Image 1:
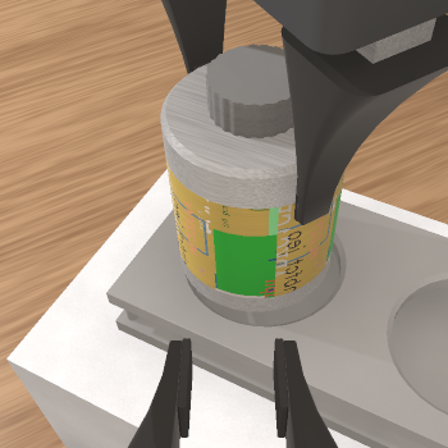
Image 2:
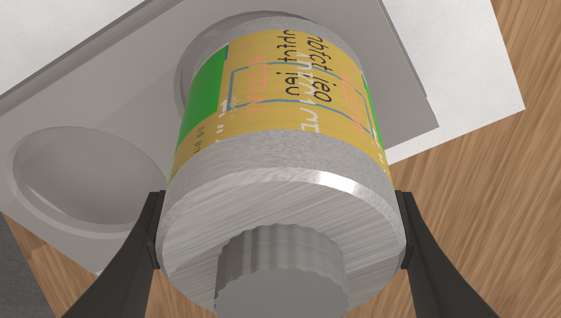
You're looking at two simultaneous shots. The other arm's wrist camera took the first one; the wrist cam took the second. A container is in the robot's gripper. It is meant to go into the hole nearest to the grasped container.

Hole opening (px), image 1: [264, 258]
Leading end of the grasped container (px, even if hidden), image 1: [255, 253]
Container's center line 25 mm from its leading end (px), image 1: [255, 211]
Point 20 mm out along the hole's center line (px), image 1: [265, 226]
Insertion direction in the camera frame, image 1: [0.03, 0.57, 0.82]
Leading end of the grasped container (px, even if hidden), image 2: [278, 94]
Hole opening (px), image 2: [267, 98]
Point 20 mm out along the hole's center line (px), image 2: [266, 133]
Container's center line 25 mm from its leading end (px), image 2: [279, 139]
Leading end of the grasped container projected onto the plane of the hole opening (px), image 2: [278, 94]
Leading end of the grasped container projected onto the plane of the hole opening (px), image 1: [255, 253]
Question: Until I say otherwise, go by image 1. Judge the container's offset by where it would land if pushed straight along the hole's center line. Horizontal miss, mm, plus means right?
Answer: -3.8 mm
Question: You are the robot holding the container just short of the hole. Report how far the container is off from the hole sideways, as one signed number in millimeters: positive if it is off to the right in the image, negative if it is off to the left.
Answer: -3.8 mm
